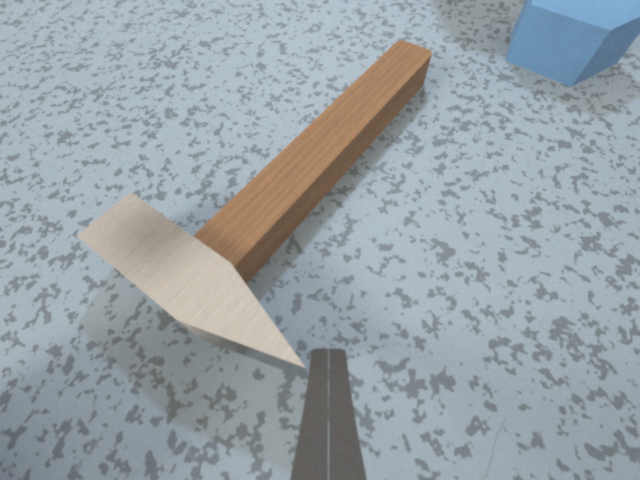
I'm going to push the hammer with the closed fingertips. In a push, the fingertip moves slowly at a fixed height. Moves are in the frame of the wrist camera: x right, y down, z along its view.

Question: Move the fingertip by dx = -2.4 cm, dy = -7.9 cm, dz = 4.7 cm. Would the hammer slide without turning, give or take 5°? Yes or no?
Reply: No
